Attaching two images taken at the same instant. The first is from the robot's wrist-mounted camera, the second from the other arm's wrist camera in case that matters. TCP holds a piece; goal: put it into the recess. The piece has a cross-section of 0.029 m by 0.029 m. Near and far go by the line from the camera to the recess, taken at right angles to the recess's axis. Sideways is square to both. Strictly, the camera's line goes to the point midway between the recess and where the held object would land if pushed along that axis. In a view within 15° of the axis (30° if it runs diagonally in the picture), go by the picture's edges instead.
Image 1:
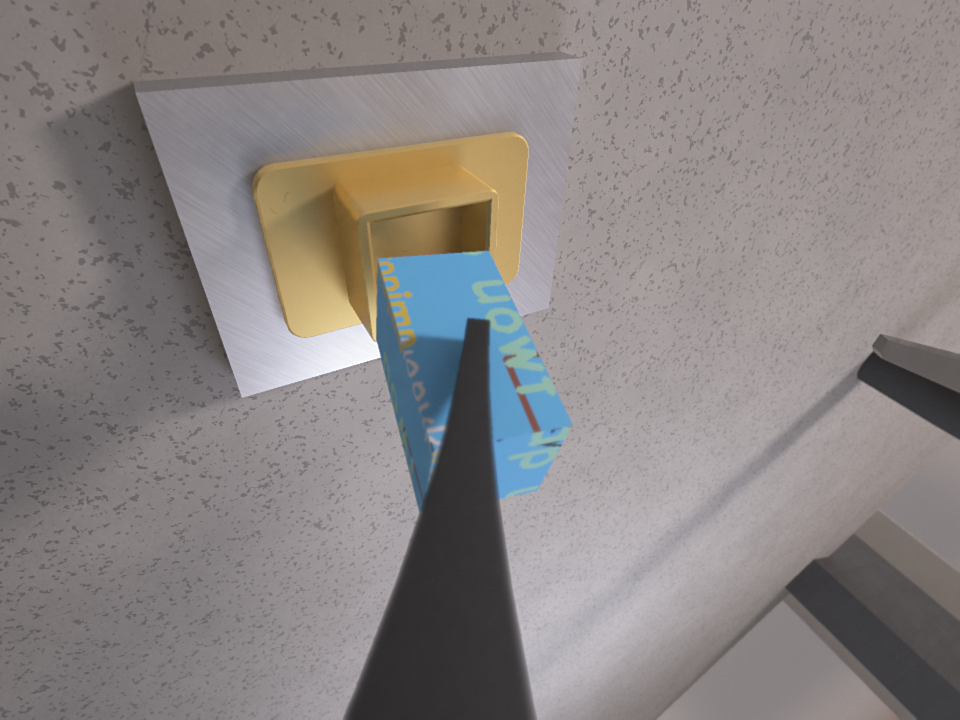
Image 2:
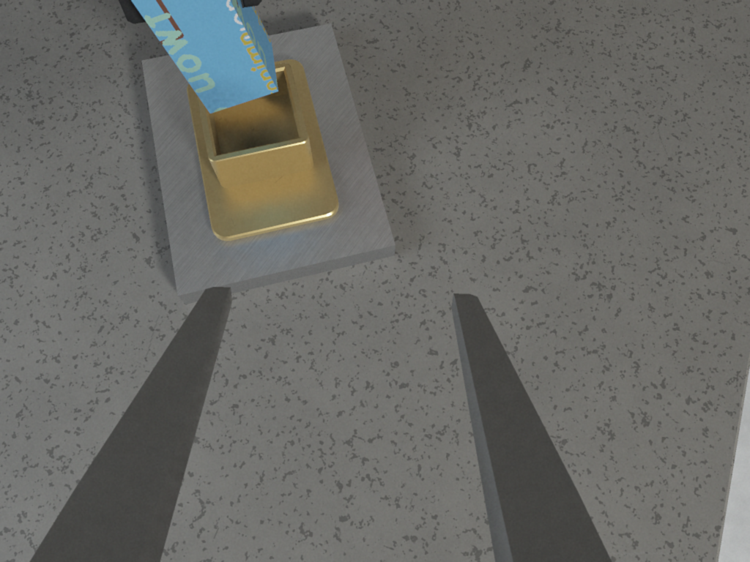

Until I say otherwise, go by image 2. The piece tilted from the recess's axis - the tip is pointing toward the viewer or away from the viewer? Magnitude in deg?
toward, 11°
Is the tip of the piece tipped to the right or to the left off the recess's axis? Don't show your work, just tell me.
right
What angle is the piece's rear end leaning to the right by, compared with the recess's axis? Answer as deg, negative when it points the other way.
-11
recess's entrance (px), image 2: (250,110)
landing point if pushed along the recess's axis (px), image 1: (411,275)
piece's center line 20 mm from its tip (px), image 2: (218,38)
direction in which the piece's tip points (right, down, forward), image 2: [0.24, 0.44, 0.87]
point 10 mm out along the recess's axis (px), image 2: (246,95)
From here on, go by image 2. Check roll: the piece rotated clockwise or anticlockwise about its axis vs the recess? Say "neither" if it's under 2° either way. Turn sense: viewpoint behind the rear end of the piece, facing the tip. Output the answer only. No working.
clockwise
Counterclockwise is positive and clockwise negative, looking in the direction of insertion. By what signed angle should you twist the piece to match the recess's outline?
+3°
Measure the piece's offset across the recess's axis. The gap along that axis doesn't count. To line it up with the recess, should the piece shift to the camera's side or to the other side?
the camera's side
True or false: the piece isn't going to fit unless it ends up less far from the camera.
True
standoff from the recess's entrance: 12 mm
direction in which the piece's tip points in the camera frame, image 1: [-0.30, -0.76, 0.58]
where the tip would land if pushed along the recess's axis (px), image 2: (247,96)
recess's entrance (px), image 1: (434,269)
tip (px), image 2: (241,77)
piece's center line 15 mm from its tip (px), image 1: (443,336)
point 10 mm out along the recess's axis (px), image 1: (449,285)
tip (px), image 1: (429,296)
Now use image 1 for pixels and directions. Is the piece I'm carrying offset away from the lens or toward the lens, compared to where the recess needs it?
It's offset toward the lens.
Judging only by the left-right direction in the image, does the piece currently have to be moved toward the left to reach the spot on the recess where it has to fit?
No
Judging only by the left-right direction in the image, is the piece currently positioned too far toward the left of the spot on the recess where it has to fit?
Yes
